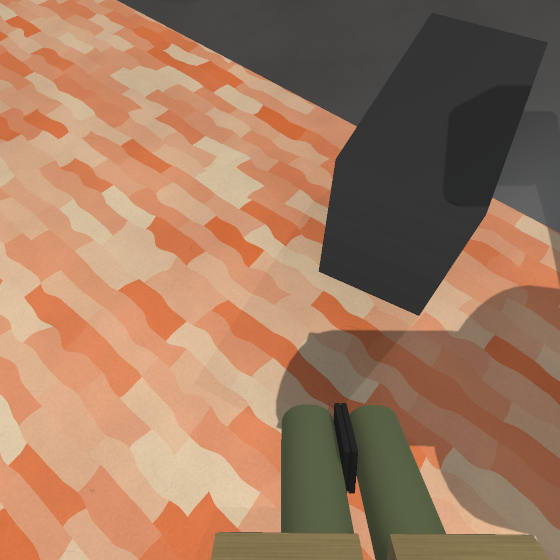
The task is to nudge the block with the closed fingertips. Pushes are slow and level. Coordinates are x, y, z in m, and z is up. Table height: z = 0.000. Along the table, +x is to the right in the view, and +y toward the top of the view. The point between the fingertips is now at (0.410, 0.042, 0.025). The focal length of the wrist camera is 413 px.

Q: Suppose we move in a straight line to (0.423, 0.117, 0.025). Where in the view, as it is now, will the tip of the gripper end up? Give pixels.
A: (361, 207)

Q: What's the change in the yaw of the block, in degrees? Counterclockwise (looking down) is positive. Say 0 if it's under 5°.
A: -7
